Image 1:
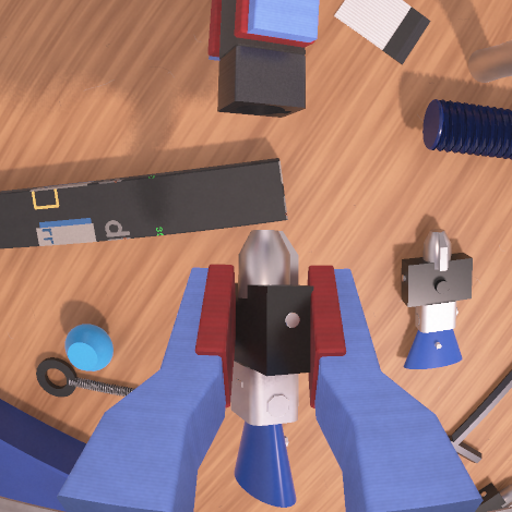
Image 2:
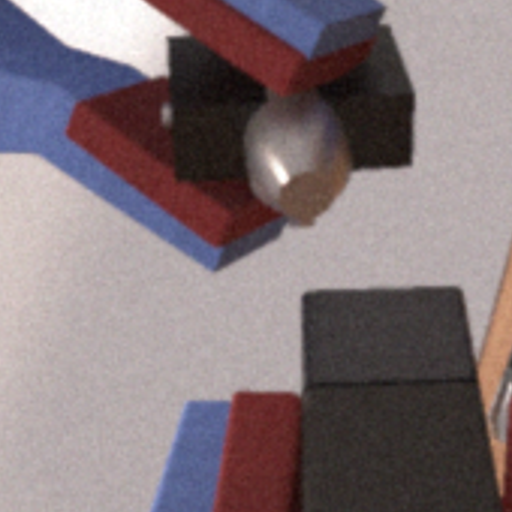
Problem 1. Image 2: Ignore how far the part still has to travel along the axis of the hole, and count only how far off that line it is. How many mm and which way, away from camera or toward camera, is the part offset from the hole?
1.4 mm toward the camera.
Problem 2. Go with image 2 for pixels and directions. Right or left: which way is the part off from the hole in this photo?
It's off to the left.
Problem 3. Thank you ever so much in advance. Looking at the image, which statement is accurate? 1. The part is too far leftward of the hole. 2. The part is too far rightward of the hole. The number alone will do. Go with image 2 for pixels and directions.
1
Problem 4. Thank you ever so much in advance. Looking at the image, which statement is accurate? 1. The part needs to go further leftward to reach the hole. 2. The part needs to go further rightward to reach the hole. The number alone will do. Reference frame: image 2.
2
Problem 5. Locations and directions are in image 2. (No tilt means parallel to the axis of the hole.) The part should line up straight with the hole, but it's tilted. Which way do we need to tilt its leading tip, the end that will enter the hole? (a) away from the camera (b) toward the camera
b
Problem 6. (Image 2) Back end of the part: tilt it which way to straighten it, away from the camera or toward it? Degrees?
Away from the camera, 3°
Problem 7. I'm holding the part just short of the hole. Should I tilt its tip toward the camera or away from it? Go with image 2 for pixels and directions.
Toward the camera.
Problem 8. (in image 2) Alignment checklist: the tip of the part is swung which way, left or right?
right
